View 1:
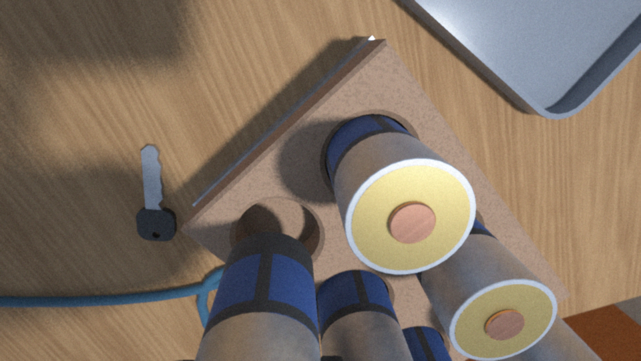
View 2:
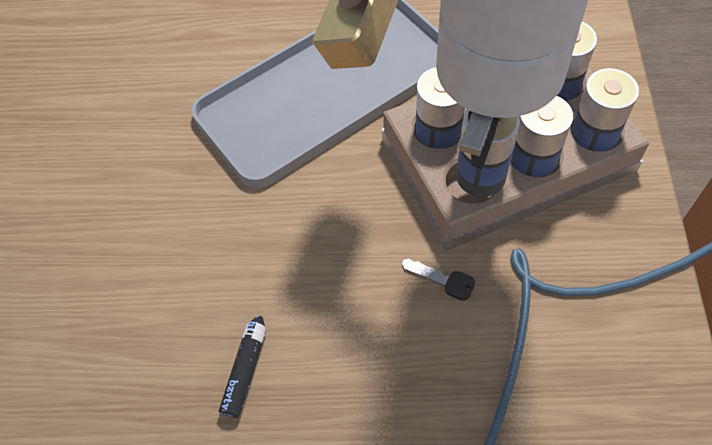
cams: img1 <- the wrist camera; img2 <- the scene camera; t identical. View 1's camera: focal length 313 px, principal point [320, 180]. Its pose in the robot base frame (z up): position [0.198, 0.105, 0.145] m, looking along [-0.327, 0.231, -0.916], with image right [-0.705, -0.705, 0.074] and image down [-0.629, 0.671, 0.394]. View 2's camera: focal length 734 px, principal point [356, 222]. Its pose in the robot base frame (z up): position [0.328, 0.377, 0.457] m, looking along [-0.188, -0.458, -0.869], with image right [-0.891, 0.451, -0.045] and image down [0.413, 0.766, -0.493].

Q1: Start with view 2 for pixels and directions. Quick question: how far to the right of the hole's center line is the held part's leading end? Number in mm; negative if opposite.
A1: 5.7

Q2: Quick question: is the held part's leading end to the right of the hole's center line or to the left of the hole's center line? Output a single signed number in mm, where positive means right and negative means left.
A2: 5.7

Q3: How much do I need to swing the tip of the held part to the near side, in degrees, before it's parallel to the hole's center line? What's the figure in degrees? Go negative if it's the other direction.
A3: 0

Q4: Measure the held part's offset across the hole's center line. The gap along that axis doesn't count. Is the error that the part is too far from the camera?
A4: No

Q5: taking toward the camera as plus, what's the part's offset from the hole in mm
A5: +3.3 mm
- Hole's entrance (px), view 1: [277, 238]
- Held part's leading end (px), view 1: [270, 267]
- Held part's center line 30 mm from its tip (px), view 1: [262, 333]
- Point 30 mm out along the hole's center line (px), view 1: [273, 291]
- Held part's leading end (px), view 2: [480, 176]
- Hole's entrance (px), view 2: [471, 179]
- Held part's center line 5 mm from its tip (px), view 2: [481, 171]
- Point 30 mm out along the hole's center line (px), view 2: [475, 153]
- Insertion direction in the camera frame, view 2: [0.04, 0.49, 0.87]
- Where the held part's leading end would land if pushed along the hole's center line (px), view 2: [479, 184]
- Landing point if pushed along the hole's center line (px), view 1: [272, 251]

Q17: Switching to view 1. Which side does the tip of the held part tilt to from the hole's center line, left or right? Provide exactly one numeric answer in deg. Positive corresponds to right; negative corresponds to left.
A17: 0

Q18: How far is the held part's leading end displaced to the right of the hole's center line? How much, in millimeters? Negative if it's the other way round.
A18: -1.9

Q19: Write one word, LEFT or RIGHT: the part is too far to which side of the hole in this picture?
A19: LEFT
